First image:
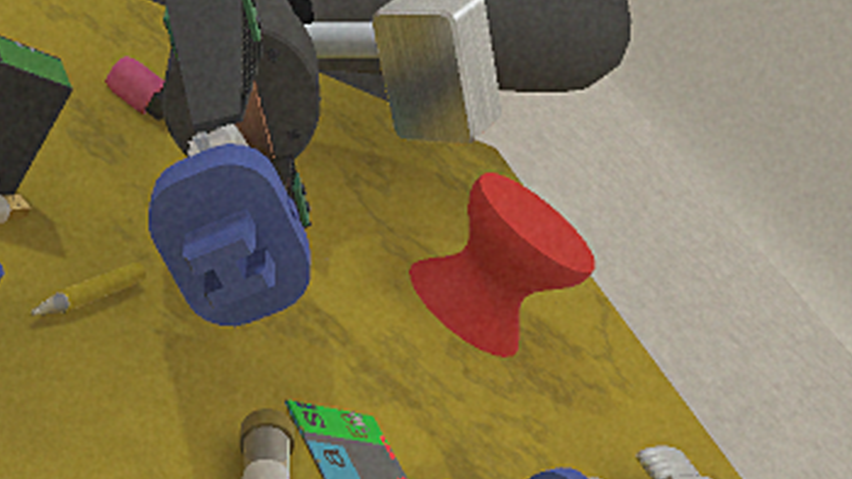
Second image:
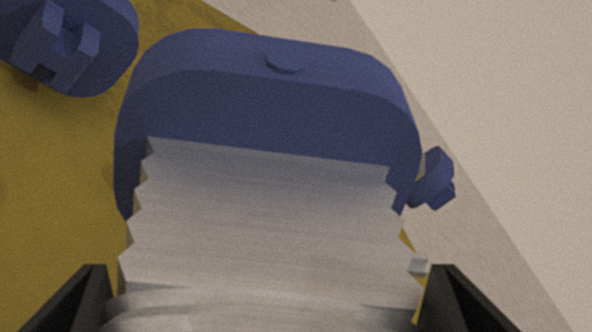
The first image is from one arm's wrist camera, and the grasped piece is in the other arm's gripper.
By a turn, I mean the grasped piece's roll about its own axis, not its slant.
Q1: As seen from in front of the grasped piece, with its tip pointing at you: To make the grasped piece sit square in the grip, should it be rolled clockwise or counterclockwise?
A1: Clockwise
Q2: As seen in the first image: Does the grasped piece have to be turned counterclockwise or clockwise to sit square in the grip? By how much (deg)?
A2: Clockwise, 9 degrees
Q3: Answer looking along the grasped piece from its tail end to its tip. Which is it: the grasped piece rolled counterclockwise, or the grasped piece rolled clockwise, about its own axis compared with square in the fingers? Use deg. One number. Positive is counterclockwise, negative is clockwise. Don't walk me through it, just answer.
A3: -9
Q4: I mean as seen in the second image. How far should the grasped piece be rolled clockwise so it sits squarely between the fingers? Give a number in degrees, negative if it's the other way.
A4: -9
